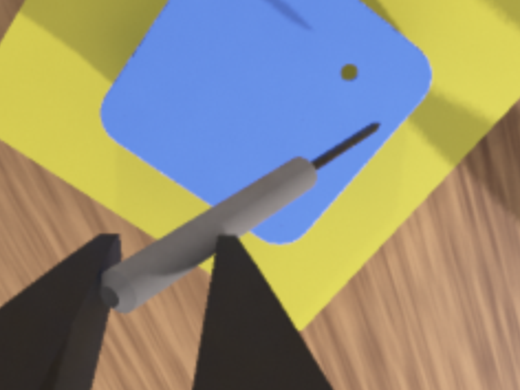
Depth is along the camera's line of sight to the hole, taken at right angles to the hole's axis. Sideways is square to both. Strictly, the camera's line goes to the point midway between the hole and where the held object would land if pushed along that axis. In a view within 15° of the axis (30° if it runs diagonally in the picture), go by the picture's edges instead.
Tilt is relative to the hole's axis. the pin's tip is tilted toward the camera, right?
no

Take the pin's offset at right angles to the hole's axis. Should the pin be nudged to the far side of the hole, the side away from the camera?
No

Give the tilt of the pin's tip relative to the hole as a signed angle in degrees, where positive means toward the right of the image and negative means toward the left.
+28°

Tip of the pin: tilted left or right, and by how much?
Right by 28°

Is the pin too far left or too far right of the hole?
right

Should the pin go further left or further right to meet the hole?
left
